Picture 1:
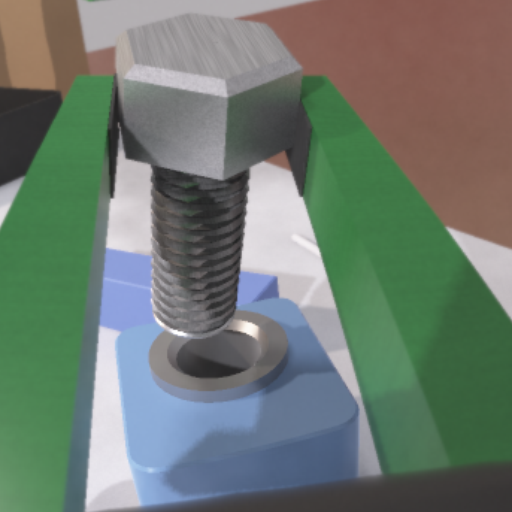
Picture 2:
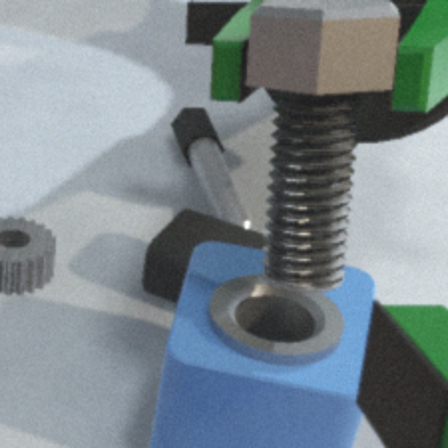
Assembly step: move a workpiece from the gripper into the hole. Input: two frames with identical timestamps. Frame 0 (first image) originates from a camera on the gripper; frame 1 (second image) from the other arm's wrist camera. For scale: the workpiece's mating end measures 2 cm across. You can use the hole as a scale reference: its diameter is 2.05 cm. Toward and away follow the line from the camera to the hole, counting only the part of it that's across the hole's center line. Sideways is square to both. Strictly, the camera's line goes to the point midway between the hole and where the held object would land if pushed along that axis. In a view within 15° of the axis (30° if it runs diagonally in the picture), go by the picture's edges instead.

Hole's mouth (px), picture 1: (217, 347)
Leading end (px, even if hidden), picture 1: (193, 310)
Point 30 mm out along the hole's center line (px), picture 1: (201, 238)
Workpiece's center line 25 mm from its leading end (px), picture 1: (198, 226)
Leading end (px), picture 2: (301, 280)
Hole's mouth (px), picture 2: (276, 312)
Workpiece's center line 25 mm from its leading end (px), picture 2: (310, 181)
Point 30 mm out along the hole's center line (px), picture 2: (299, 212)
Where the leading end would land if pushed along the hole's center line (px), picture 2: (292, 317)
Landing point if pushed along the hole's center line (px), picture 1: (200, 349)
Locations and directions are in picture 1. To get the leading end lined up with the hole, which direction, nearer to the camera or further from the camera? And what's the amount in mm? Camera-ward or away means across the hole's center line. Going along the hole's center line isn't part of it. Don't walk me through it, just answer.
0.1 mm nearer
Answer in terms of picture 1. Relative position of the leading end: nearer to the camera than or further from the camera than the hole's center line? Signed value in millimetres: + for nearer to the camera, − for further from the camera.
-0.1
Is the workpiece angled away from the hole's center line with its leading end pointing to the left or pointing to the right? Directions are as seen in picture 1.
Left
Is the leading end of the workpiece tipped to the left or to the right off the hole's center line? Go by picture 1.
Left
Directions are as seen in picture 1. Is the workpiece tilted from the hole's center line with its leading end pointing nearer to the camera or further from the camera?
Further
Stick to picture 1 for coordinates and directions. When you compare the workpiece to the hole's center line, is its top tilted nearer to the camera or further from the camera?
Nearer
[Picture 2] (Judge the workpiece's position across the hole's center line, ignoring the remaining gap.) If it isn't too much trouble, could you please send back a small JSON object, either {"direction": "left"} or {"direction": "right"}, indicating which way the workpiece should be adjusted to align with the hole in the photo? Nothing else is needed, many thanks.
{"direction": "left"}
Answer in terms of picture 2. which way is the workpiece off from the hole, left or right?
right
